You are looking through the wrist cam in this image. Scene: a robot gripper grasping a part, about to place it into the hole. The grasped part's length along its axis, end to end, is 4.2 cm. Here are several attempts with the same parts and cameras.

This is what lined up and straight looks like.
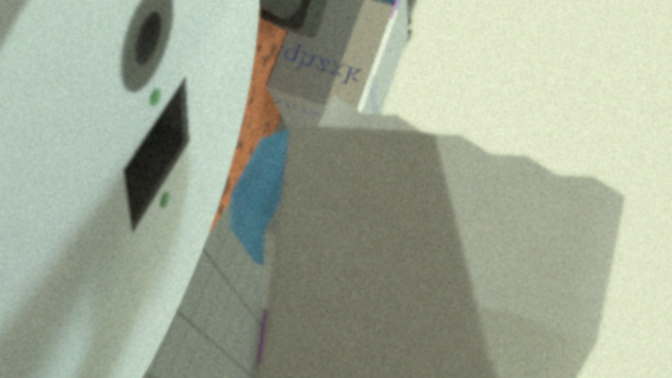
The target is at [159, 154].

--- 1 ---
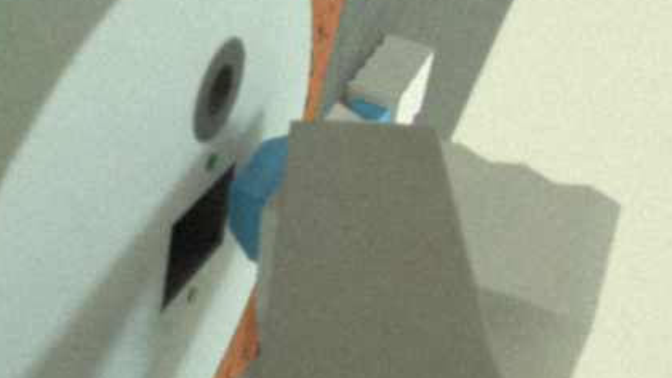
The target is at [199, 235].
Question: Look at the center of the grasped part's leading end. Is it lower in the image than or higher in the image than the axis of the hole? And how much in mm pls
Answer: 7.5 mm higher

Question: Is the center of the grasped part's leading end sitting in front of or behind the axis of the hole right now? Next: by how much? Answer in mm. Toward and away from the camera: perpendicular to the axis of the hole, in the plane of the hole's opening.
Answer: 2.9 mm behind

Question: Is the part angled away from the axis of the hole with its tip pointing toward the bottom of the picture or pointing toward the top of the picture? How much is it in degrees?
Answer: 1° down

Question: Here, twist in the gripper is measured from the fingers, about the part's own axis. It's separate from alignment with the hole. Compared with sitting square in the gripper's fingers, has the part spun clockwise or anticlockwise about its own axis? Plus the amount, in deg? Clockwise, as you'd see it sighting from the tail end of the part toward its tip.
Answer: 11° clockwise
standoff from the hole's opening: 2.1 mm

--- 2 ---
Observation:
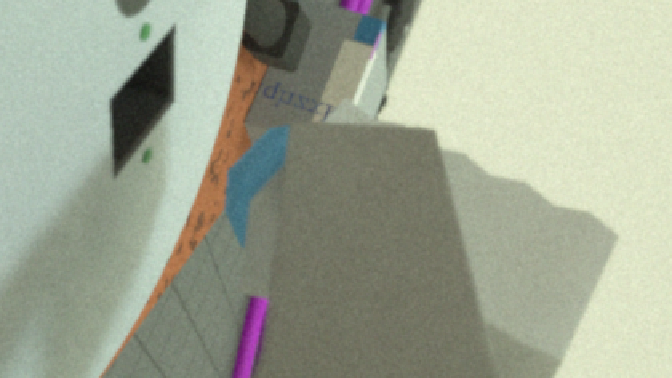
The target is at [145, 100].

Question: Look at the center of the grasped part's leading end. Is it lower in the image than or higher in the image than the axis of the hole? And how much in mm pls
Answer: 3.9 mm lower

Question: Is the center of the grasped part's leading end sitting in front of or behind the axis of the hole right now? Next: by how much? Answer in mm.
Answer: 4.1 mm behind

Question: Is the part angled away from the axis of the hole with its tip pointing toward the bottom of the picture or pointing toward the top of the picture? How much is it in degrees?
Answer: 8° up

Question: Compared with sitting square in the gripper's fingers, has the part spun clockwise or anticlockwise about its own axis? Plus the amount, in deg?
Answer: 7° clockwise
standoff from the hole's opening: 13.3 mm
